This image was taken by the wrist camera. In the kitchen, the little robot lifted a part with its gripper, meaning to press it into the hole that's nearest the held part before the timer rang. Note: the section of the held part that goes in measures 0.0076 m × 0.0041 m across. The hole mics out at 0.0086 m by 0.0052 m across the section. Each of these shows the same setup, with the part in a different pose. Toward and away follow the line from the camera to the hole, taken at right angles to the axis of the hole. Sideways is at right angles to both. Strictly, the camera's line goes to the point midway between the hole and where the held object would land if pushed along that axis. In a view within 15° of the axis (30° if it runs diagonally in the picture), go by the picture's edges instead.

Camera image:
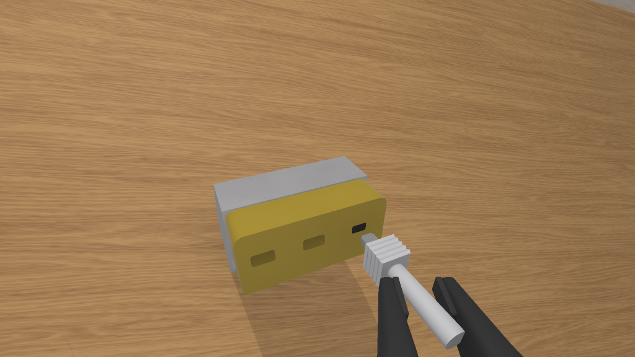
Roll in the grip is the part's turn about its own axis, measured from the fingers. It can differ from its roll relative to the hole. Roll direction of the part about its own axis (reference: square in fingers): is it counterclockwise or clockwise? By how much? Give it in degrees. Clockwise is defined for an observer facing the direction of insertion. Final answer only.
0°
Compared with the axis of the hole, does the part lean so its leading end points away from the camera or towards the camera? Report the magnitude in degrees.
0°
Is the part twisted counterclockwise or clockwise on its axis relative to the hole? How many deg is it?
0°
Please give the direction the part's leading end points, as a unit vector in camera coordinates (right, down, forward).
[-0.41, -0.48, 0.77]

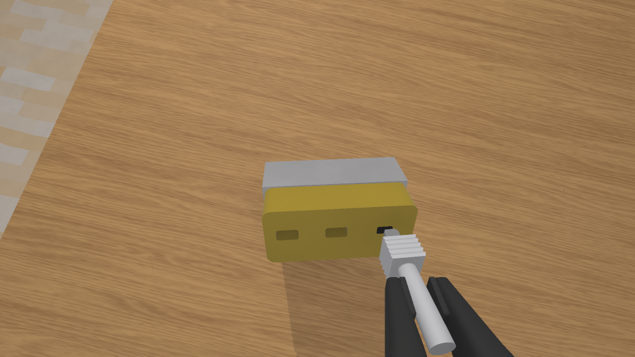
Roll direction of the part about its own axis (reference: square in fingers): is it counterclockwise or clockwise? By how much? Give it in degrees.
0°
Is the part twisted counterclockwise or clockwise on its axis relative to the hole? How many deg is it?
0°
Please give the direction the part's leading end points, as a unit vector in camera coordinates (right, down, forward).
[-0.11, -0.56, 0.82]

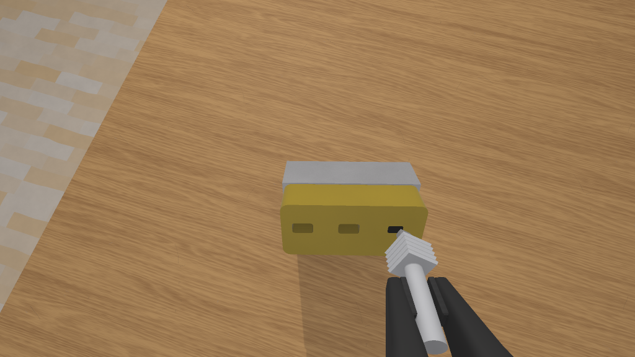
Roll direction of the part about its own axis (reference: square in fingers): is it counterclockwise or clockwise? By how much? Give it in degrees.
26° clockwise
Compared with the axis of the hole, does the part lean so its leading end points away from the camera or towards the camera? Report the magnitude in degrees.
1° away
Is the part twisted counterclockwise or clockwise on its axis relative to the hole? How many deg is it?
26° clockwise
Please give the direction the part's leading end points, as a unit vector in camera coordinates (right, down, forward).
[0.07, -0.53, 0.85]

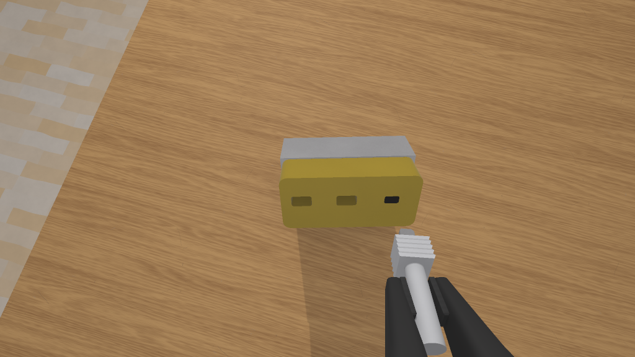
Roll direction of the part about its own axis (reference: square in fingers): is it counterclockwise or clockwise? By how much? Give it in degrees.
0°
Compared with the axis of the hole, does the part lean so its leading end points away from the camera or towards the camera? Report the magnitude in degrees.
2° away
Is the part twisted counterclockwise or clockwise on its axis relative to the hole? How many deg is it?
1° clockwise
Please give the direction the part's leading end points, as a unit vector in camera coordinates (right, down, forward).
[0.09, -0.57, 0.82]

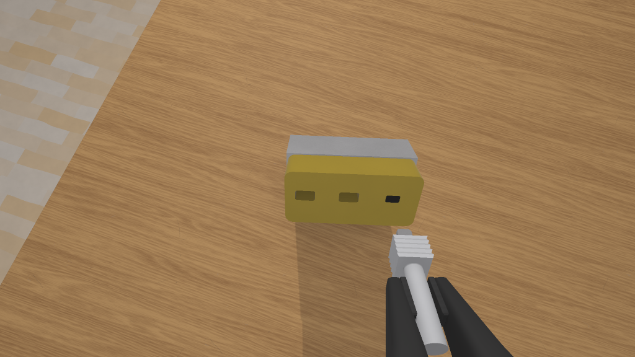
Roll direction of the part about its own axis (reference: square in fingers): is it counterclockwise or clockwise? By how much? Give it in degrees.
0°
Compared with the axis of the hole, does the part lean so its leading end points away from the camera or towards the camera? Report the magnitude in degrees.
0°
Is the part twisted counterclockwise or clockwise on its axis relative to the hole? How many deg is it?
2° counterclockwise
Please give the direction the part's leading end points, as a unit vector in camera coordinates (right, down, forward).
[0.06, -0.56, 0.82]

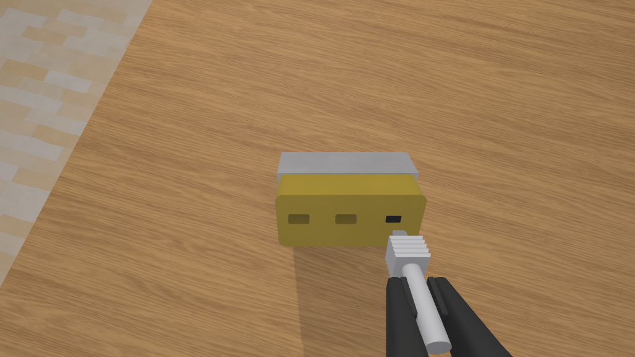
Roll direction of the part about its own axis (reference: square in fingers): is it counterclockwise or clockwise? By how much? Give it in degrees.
0°
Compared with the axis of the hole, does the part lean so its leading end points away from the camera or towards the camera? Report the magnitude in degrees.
0°
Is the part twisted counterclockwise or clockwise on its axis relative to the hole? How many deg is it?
0°
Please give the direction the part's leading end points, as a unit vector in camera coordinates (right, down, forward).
[0.00, -0.54, 0.84]

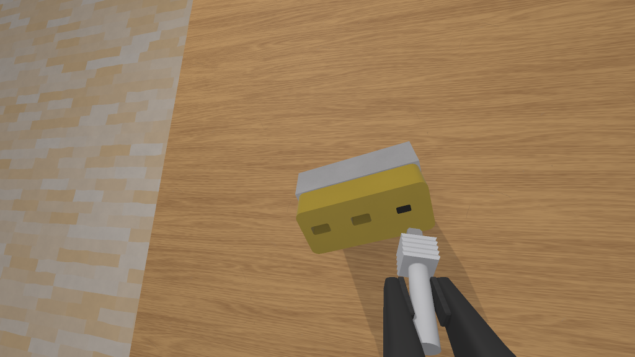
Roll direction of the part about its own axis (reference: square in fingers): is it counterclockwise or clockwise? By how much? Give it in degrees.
0°
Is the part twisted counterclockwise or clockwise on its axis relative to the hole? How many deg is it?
20° clockwise
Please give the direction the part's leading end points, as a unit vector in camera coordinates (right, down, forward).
[0.19, -0.58, 0.80]
